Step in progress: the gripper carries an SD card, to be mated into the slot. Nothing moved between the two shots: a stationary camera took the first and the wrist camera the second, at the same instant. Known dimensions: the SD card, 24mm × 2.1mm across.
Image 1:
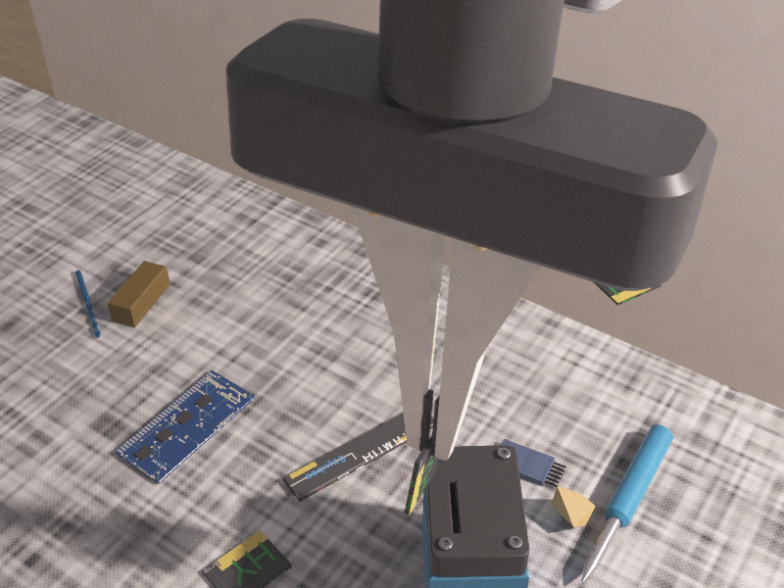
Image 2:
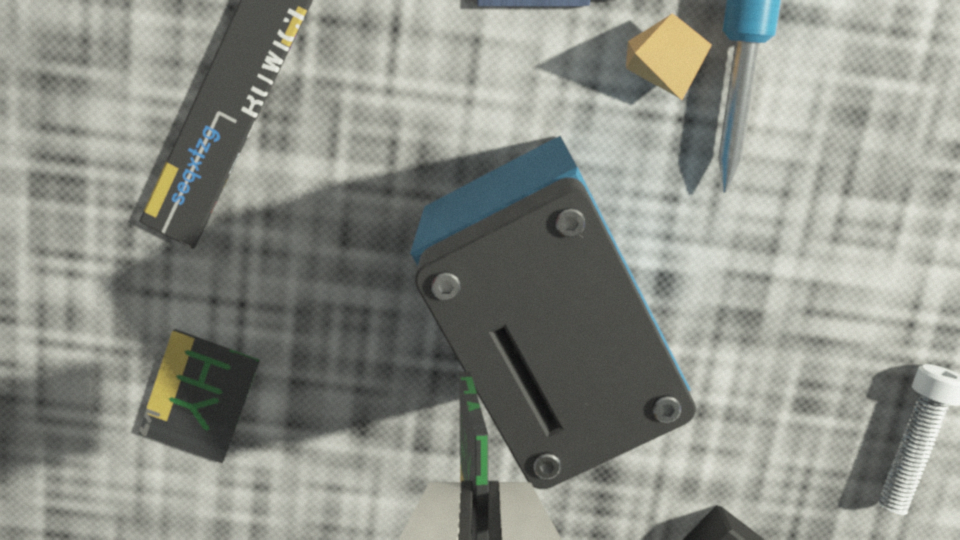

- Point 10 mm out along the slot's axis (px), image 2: x=528, y=401
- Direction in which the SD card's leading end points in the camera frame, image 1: [-0.11, 0.73, 0.67]
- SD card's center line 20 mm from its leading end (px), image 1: x=426, y=460
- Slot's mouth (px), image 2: x=526, y=381
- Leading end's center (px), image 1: x=419, y=492
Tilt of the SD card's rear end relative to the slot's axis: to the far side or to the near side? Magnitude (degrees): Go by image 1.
1° to the far side
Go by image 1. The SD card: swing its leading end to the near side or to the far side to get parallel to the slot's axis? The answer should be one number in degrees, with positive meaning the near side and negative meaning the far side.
-1
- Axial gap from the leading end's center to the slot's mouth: 9.4 mm
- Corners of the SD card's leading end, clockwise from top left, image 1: x=430, y=470, x=435, y=472, x=408, y=515, x=404, y=513
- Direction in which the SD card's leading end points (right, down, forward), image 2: [-0.10, -0.21, 0.97]
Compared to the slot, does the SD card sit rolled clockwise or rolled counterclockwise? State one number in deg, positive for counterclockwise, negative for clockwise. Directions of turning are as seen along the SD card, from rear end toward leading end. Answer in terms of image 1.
-28
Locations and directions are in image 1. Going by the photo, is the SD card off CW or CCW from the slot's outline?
It's off 28° CW.
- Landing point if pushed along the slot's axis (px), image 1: x=419, y=506
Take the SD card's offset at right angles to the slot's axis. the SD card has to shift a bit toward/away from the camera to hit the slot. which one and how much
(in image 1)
away, 1.1 mm
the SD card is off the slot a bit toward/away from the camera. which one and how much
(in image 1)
toward, 1.1 mm
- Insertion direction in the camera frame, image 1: [0.01, 0.74, 0.68]
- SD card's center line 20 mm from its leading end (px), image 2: x=474, y=474
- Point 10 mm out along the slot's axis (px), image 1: x=455, y=491
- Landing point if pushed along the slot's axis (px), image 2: x=466, y=411
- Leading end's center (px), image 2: x=464, y=431
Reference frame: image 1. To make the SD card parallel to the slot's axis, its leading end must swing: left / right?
Right
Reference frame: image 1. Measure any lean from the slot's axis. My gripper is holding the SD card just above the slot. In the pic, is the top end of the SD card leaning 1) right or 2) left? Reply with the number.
1
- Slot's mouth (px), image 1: x=454, y=506
